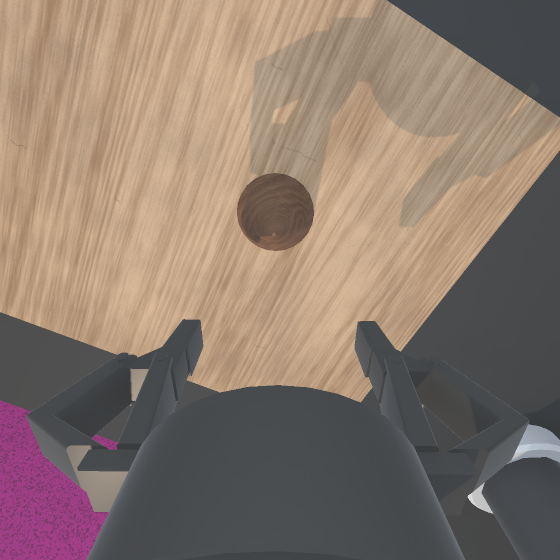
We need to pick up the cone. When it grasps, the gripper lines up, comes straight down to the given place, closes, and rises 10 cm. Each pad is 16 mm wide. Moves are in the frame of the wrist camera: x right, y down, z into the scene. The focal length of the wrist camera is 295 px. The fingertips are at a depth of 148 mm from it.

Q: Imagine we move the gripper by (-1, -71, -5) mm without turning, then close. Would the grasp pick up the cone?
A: No
